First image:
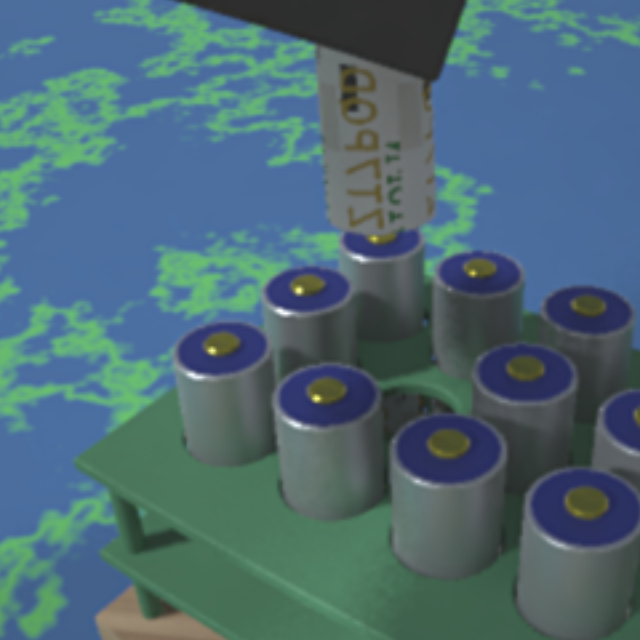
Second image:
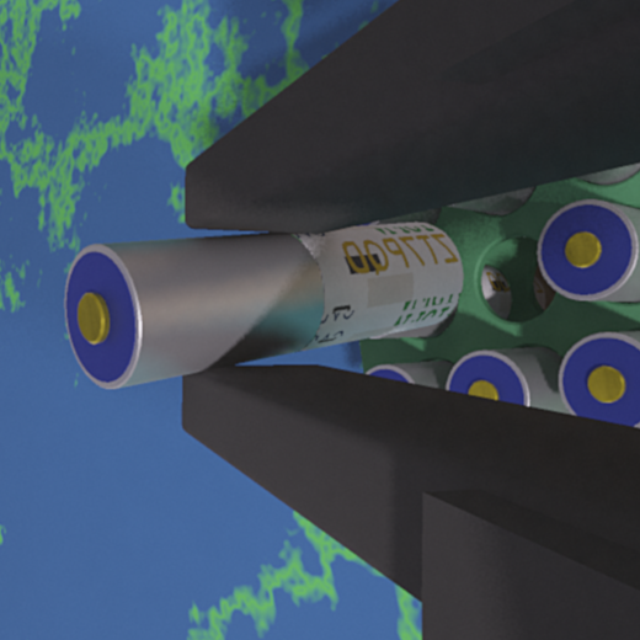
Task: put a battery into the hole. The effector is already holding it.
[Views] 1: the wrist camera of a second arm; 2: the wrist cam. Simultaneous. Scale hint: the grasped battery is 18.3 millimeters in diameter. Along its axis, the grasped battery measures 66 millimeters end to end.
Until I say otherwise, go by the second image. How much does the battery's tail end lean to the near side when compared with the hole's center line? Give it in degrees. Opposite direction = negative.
-3

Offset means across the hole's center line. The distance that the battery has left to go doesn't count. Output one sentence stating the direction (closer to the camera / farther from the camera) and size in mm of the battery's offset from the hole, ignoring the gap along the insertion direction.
The battery is 6 mm closer to the camera.

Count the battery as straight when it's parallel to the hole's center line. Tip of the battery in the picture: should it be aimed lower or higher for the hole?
lower

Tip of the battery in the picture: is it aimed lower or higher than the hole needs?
higher
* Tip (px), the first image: (382, 215)
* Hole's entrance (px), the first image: (410, 412)
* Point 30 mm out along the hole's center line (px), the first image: (409, 279)
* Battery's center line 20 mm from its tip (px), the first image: (375, 99)
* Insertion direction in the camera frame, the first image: [-0.02, 0.82, 0.57]
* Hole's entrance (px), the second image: (514, 279)
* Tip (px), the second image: (420, 274)
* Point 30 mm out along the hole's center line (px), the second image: (438, 274)
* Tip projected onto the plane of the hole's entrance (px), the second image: (540, 281)
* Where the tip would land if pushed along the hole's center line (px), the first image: (387, 424)

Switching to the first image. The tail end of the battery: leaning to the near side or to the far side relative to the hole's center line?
Far side

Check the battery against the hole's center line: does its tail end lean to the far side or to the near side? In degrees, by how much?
Far side, 7°

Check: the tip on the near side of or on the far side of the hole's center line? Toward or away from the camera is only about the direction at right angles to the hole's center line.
Near side

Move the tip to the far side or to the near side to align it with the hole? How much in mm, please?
Far side, 4 mm
